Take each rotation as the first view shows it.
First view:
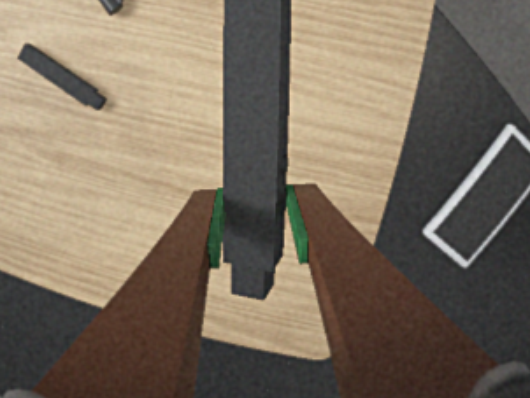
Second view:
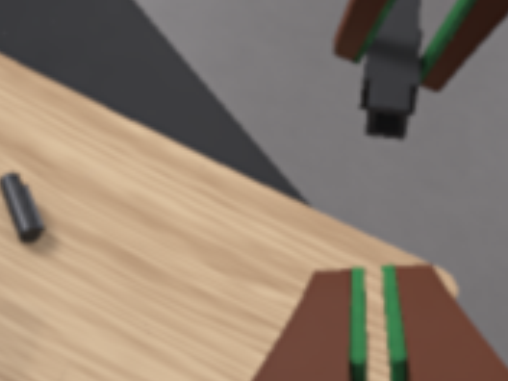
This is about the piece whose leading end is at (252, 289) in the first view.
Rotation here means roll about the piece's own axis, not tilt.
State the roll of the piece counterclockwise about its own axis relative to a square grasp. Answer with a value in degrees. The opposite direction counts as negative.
-19.7

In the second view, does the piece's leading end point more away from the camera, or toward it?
toward

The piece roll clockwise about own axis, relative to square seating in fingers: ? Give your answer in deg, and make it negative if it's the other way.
19.7
